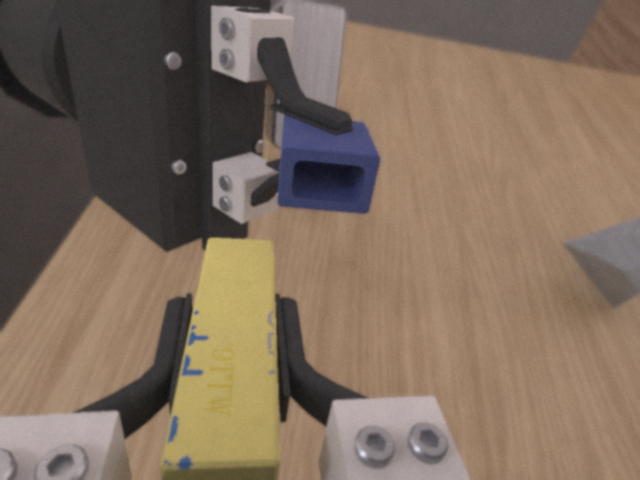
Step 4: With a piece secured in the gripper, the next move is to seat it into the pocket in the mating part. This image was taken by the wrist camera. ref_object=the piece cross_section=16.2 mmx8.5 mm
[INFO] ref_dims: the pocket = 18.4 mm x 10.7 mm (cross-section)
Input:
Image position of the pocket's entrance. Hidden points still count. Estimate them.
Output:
[327, 182]
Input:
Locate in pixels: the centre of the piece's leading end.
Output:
[240, 252]
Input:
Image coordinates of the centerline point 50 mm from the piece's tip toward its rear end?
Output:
[225, 431]
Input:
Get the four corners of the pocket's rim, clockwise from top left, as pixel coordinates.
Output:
[294, 159], [366, 166], [358, 203], [290, 197]
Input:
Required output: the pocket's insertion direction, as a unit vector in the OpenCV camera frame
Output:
[-0.05, -0.55, 0.83]
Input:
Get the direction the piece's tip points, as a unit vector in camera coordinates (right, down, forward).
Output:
[-0.11, -0.54, 0.84]
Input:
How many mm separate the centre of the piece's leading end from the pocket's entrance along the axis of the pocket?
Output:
9 mm
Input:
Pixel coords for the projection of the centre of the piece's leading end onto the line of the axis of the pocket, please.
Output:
[330, 199]
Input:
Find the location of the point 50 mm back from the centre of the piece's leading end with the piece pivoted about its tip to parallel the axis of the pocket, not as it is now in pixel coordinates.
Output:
[207, 435]
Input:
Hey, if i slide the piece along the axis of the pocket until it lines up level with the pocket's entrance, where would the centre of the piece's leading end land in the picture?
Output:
[244, 232]
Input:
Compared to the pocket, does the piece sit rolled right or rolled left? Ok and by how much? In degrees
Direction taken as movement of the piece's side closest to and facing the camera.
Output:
0 deg
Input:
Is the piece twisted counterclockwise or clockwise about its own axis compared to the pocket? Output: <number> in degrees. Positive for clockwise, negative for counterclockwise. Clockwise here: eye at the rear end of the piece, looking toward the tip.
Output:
0
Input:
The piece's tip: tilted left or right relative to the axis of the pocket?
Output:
left
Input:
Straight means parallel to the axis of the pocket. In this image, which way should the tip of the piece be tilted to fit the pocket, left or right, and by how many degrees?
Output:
Right, 3 degrees
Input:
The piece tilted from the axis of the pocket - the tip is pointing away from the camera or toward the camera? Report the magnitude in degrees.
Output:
away, 1 deg
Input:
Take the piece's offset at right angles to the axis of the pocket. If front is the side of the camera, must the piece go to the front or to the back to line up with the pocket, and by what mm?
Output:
To the front, 16 mm.
